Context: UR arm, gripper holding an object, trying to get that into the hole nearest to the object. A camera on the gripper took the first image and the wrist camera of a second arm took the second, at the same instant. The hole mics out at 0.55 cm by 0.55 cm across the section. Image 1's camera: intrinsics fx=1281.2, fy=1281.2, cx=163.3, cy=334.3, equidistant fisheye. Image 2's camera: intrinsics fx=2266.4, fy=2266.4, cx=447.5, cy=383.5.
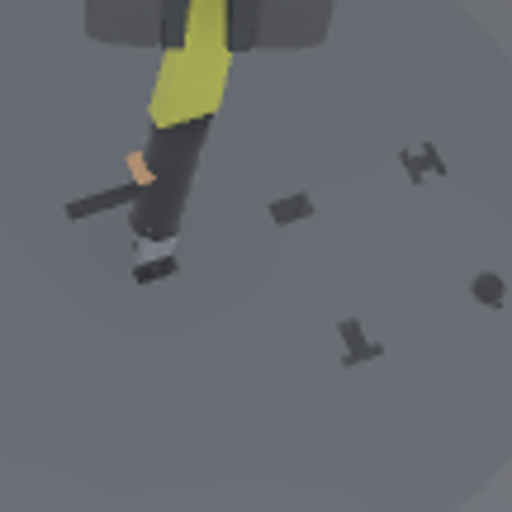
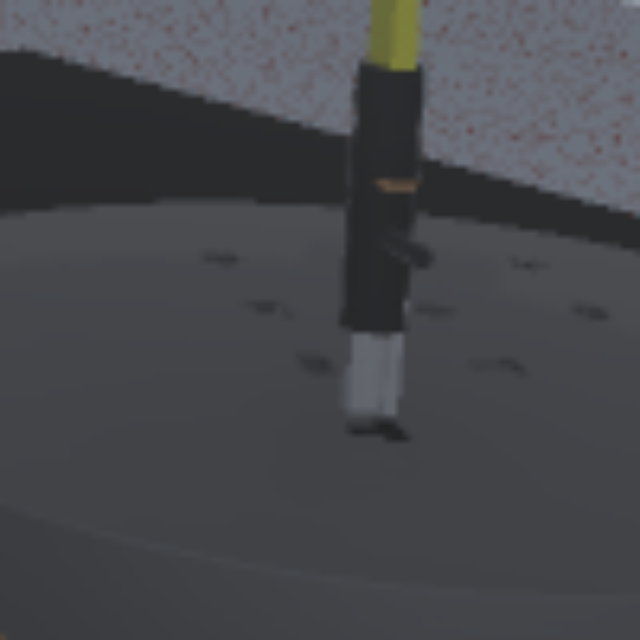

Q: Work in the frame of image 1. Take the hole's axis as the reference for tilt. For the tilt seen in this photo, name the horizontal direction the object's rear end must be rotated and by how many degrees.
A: Left, 3°

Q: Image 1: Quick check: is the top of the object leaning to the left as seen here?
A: No.

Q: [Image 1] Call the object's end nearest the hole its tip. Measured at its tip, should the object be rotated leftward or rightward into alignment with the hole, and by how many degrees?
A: Rightward, 3°

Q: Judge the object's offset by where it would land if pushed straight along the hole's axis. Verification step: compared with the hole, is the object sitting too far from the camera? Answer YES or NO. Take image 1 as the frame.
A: YES

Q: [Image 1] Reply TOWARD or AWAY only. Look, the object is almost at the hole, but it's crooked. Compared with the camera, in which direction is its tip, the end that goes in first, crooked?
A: TOWARD

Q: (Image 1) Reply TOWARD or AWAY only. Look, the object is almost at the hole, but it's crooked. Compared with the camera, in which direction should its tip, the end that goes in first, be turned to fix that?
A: AWAY

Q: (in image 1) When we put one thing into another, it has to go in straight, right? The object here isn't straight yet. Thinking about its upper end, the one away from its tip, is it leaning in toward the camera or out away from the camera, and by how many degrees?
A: Out away from the camera, 3 degrees.
